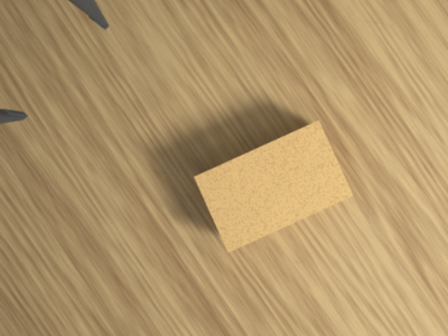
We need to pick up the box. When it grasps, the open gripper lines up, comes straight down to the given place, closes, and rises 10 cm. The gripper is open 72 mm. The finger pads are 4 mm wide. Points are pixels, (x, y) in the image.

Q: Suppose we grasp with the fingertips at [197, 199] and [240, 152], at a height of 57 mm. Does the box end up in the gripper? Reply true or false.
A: false
